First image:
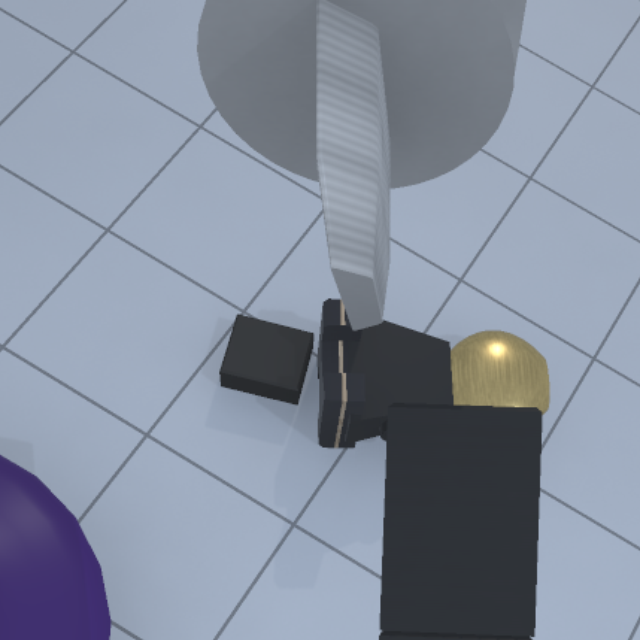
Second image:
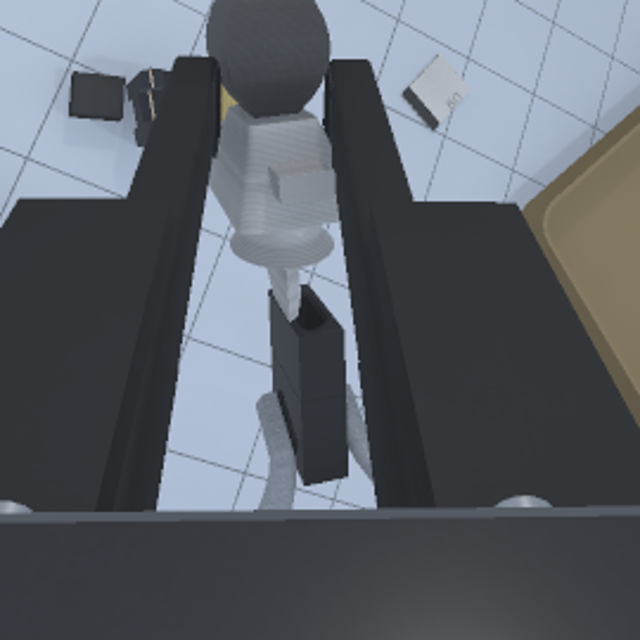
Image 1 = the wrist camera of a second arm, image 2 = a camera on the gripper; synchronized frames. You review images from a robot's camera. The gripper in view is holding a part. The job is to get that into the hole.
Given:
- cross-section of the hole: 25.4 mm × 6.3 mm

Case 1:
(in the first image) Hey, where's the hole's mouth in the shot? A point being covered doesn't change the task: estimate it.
x=456, y=433
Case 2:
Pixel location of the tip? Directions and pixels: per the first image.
x=360, y=302
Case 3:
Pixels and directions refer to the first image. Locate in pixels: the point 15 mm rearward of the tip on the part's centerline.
x=360, y=105
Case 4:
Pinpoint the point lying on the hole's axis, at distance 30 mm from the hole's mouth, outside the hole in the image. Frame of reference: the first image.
x=468, y=110
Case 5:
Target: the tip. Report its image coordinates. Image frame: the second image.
x=286, y=306
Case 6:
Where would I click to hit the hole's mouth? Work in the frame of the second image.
x=303, y=307
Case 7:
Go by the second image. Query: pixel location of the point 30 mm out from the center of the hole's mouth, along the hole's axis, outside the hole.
x=299, y=193
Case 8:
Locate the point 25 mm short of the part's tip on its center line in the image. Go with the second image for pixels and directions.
x=277, y=203
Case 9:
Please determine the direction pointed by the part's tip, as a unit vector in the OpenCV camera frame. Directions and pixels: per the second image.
[0.07, 0.98, 0.21]
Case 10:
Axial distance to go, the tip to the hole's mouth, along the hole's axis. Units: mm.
7.4 mm
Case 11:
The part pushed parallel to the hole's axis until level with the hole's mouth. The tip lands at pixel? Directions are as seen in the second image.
x=287, y=336
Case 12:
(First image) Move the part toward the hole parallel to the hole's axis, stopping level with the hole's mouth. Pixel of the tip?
x=356, y=401
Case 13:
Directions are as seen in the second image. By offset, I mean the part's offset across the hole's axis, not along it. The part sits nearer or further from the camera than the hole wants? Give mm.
Nearer, 16.6 mm.
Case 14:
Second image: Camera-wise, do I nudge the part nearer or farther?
farther
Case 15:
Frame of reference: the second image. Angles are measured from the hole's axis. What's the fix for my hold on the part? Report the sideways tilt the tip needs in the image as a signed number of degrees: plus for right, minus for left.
-2°
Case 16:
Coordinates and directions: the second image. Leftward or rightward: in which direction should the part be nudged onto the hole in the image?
Rightward
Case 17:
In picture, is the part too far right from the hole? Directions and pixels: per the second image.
No
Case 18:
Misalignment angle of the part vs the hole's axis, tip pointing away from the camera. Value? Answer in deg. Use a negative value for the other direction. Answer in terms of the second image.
1
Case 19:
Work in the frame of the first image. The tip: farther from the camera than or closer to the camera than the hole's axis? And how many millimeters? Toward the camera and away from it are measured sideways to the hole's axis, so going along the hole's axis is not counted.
14.9 mm closer
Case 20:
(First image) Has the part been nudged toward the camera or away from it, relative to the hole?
Toward it
